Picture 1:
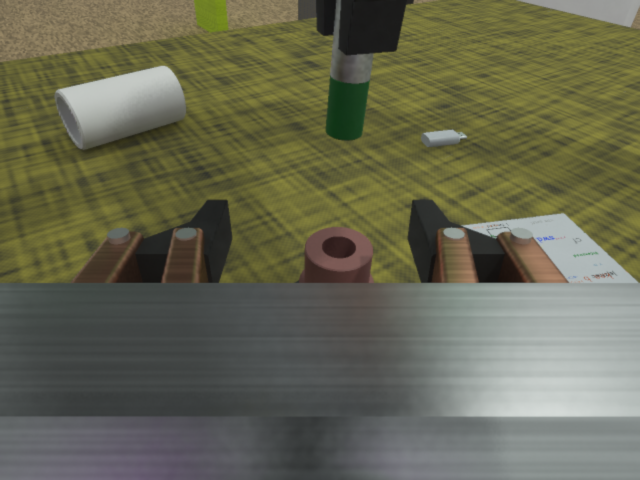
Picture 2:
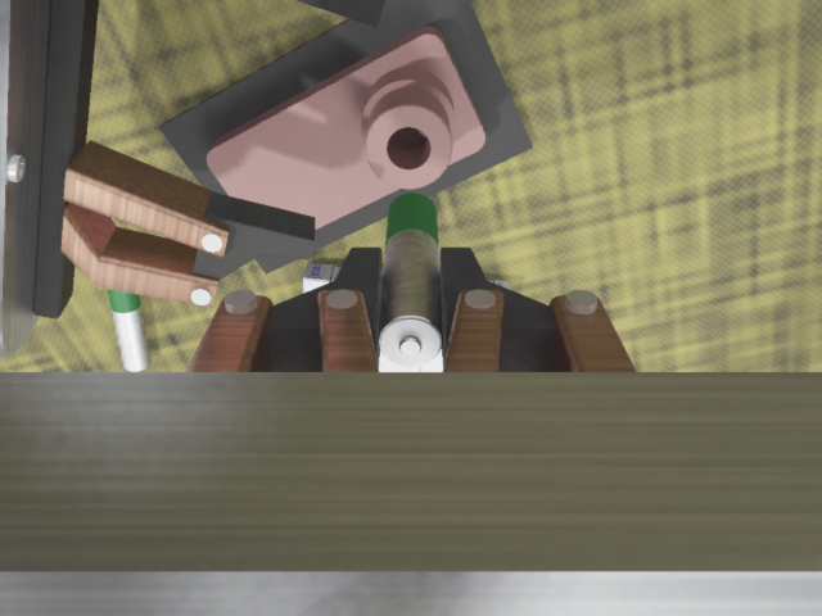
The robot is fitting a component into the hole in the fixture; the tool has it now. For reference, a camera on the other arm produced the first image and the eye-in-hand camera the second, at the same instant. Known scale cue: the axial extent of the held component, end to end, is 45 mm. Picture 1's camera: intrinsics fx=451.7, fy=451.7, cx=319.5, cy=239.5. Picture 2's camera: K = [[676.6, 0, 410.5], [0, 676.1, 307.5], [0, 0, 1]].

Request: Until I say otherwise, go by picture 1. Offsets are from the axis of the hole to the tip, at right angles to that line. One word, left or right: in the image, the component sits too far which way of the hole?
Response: left
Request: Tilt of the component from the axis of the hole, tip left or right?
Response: Left
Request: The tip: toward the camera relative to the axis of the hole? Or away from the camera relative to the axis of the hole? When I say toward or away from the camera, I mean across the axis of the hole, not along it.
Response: Away
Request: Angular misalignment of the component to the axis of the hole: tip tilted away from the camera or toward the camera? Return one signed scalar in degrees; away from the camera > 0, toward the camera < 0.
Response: -1
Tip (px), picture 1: (343, 133)
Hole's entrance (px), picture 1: (338, 247)
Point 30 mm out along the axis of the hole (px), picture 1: (344, 169)
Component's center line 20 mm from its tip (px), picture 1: (351, 60)
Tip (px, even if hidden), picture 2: (412, 214)
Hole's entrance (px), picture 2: (408, 148)
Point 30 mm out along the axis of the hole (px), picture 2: (408, 194)
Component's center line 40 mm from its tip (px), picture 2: (410, 328)
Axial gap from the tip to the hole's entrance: 42 mm
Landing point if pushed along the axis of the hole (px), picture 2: (412, 146)
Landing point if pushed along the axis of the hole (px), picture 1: (336, 245)
